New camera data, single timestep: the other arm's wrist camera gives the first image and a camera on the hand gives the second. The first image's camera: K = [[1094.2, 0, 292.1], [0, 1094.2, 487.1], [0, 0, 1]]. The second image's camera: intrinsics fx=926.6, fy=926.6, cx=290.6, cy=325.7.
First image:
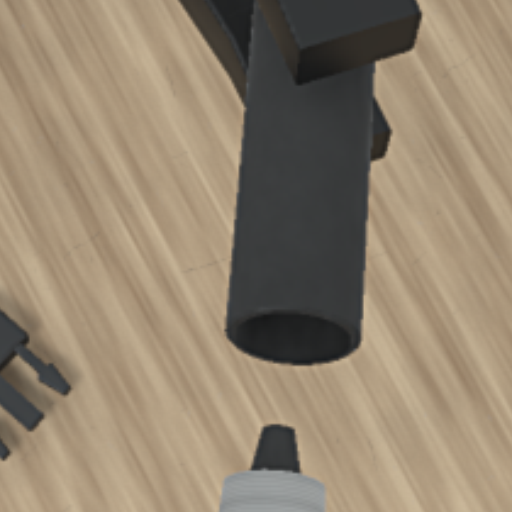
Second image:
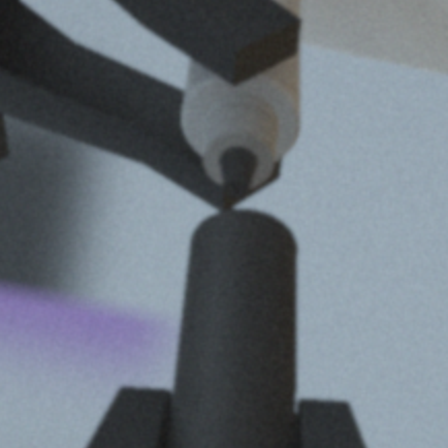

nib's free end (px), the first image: [278, 430]
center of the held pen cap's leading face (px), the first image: [293, 339]
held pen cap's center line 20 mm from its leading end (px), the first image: [304, 176]
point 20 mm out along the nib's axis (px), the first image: [290, 257]
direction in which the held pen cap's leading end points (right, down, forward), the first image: [-0.06, 0.96, -0.29]
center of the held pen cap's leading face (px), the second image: [243, 247]
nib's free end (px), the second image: [236, 188]
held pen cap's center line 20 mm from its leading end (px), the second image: [236, 361]
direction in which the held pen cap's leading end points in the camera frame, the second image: [0.01, -0.75, 0.66]
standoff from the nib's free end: 11.1 mm
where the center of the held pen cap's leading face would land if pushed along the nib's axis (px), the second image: [247, 194]
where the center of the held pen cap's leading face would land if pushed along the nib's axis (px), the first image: [286, 436]
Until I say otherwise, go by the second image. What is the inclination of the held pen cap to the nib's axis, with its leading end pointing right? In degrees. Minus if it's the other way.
0
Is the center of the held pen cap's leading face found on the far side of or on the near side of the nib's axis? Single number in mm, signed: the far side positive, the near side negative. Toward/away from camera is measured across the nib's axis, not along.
0.9
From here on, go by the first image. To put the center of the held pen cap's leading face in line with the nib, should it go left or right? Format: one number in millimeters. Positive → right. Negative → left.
-0.9
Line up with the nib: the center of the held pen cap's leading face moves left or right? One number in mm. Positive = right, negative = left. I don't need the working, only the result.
-0.9
